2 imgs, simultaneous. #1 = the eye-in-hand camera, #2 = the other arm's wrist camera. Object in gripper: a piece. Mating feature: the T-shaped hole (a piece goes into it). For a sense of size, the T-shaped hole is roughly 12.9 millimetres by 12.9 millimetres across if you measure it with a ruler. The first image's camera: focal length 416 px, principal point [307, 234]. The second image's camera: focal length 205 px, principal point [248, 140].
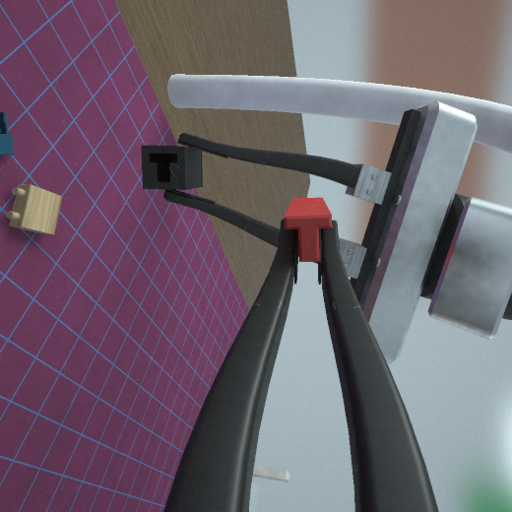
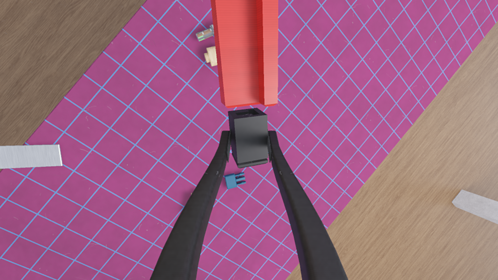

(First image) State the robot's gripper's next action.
Twist the piece 3° clockwise, as seen from its tail end. Move the piece 65.6 mm left and 18.2 mm up in the image. Then guide it straight in.
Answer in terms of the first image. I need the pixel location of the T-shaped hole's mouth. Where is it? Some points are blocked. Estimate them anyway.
[163, 167]
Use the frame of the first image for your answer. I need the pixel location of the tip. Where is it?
[307, 212]
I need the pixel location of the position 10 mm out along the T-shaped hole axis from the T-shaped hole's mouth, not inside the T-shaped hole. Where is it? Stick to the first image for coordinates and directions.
[155, 167]
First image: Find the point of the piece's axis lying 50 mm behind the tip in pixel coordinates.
[308, 230]
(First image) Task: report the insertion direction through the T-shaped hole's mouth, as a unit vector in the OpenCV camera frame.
[0.01, -0.16, 0.99]
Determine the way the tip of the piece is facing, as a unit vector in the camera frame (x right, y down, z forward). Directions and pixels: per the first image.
[0.00, -0.16, 0.99]
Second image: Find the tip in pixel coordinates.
[246, 104]
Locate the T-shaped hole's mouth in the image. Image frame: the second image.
[246, 112]
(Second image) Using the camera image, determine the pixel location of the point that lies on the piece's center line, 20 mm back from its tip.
[241, 16]
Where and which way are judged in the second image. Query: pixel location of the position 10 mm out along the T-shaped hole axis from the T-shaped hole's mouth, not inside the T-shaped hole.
[245, 96]
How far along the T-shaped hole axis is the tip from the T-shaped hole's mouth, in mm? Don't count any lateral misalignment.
20.3 mm
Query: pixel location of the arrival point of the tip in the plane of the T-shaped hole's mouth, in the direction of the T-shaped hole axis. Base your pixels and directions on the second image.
[250, 171]
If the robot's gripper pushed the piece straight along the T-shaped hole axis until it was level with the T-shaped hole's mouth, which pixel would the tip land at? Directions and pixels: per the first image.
[308, 207]
